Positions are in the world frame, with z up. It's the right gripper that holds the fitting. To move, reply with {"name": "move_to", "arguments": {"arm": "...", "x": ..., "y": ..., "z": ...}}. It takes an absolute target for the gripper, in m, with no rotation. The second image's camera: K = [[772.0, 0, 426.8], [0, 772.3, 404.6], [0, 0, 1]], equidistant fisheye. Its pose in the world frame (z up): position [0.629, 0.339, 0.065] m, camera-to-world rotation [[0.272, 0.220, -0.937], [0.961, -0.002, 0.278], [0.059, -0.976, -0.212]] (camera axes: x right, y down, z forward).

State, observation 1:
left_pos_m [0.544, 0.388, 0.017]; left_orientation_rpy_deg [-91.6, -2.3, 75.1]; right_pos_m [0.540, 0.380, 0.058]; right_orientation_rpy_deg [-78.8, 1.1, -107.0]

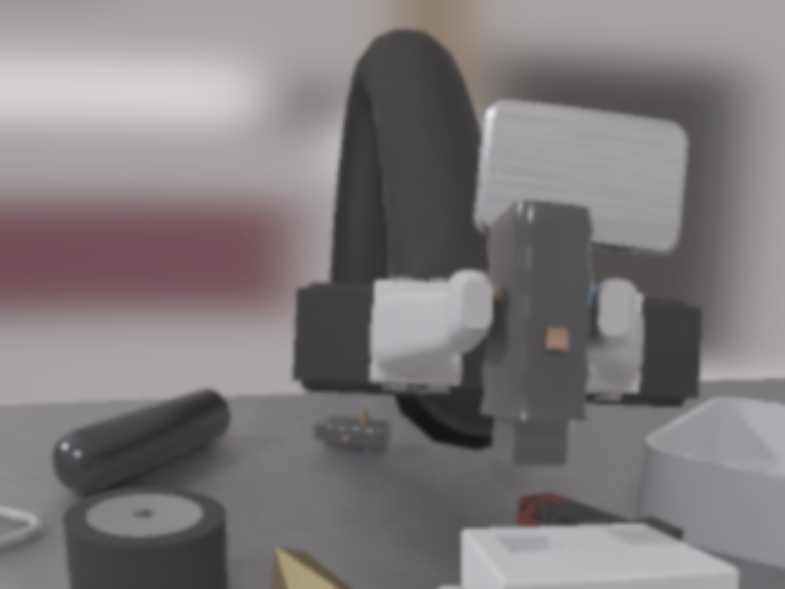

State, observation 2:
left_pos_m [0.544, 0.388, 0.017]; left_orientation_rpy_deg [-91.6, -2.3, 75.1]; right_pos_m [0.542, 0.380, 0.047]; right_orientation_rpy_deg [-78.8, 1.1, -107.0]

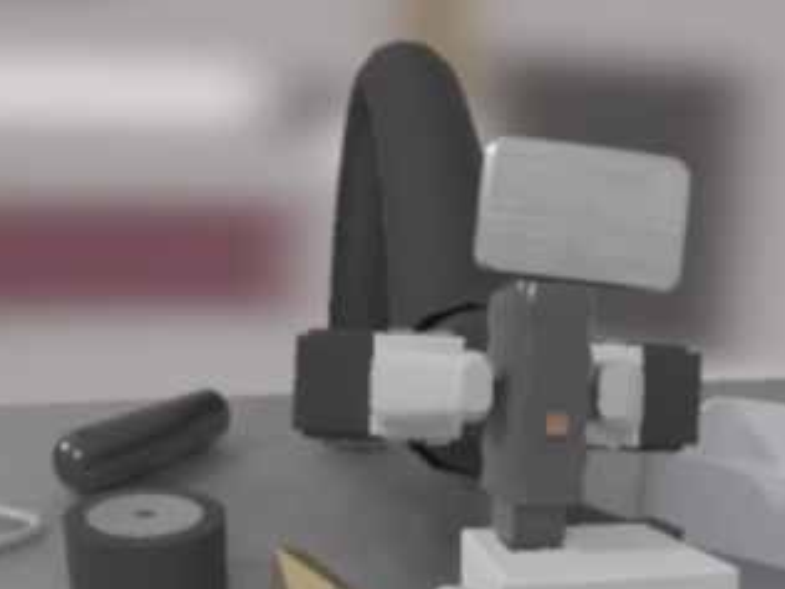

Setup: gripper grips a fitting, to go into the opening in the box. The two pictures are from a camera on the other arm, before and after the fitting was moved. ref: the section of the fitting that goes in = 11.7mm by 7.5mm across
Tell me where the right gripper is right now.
[0.542, 0.380, 0.047]
